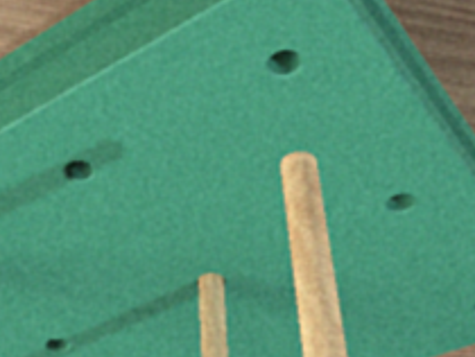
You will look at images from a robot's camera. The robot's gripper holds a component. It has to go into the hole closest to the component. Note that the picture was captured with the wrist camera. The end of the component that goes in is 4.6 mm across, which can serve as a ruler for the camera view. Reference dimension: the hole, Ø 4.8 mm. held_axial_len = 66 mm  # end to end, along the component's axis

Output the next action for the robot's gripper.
It's lined up and straight, so guide it straight in.
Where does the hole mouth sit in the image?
x=284, y=64
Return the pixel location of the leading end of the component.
x=298, y=164
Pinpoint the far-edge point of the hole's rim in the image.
x=286, y=76
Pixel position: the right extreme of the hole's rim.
x=300, y=61
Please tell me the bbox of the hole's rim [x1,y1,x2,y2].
[268, 51, 300, 76]
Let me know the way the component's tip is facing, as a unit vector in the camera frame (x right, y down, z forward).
[0.01, -0.75, 0.66]
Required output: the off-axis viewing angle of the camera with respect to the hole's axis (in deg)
41 deg
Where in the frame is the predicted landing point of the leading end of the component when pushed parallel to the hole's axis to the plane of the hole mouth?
x=284, y=64
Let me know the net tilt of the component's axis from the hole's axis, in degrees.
0 deg
